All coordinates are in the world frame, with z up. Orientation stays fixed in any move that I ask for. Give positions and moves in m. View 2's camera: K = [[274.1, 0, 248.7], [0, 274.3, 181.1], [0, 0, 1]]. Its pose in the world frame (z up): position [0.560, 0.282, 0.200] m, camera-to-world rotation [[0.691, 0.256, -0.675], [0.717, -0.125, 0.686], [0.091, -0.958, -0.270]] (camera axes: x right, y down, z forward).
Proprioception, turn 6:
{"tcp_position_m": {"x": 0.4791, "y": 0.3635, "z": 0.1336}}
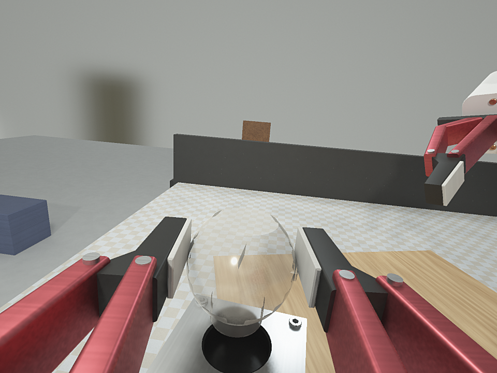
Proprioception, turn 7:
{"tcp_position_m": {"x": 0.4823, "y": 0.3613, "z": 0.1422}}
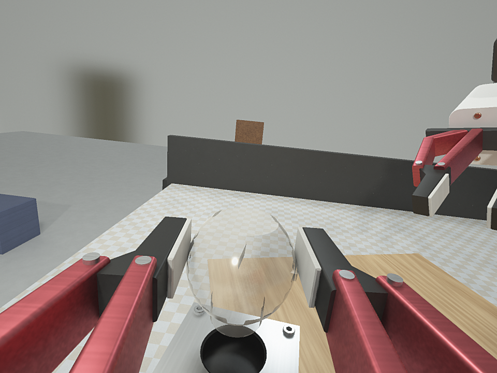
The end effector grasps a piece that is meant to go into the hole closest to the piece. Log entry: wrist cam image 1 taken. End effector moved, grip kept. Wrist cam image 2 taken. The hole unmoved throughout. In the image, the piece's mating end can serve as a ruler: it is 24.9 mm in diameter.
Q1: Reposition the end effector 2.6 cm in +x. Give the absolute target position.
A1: {"x": 0.5083, "y": 0.3613, "z": 0.1422}
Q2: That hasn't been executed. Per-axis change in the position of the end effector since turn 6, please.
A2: {"x": 0.0032, "y": -0.0022, "z": 0.0086}
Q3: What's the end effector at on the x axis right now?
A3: 0.4823 m
